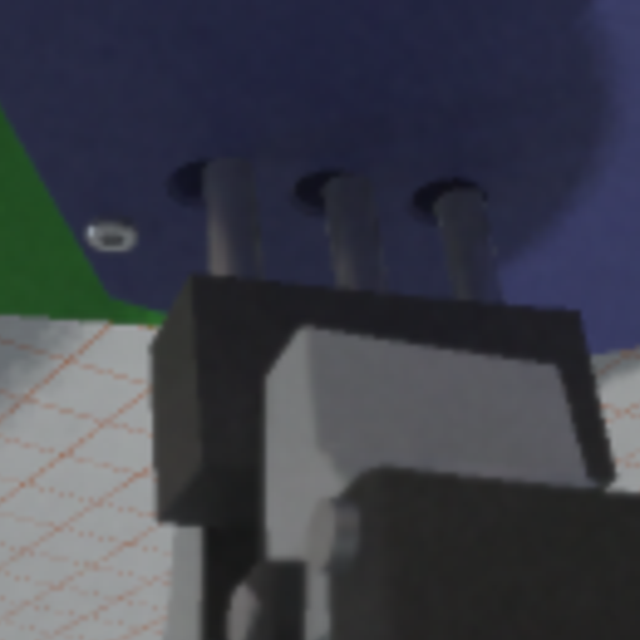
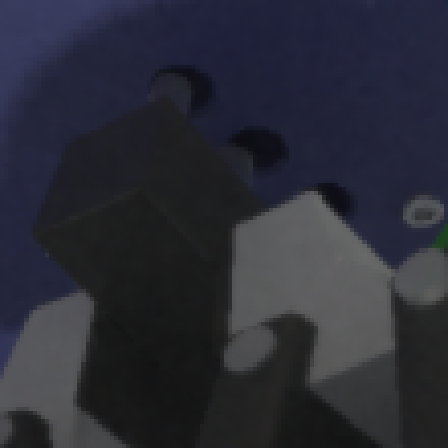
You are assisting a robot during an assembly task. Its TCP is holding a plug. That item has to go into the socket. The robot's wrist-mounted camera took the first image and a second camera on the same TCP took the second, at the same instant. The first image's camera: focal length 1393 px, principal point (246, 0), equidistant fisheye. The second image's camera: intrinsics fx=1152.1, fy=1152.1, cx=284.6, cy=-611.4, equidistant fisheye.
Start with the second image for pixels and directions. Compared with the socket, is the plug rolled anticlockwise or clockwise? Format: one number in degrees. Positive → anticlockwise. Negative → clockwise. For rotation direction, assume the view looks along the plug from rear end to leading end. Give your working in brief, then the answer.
Across its leading end, its midline runs from (217, 167) to (247, 153)
Matched to the socket, that would run from (219, 169) to (245, 151)
So it's rolled about 9° clockwise
Answer: -9

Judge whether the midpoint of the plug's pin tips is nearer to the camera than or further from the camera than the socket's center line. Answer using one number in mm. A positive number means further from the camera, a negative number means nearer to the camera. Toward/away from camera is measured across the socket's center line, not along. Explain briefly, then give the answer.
The second image: leading end at (232, 160), socket at (254, 152)
The first image: leading end at (347, 187), socket at (329, 194)
Let g be the gap along the axis, d the offset away from the second image's camera, and s the offset to the right in the second image
s ≈ -2.5 mm
In the second image it looks 1.2 mm out along the axis: 0.59 g + 0.81 d + 0.01 s = 1.2
In the first image it looks -0.5 mm out along the axis: 0.81 g - 0.52 d + 0.27 s = -0.5
Solving: g = 0.8 mm, d = 0.9 mm
Answer: +0.9
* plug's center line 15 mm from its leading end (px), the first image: (367, 323)
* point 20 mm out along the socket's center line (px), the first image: (344, 374)
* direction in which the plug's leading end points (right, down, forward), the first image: [-0.07, -0.73, 0.68]
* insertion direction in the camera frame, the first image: [-0.03, -0.72, 0.70]
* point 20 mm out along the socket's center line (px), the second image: (247, 257)
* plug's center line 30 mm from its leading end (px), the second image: (209, 319)
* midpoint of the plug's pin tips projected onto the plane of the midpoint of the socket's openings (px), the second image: (232, 156)
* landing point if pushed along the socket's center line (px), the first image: (347, 181)

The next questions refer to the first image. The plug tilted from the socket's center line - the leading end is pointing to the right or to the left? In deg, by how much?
left, 2°

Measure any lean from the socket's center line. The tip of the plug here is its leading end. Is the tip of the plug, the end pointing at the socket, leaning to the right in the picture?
No
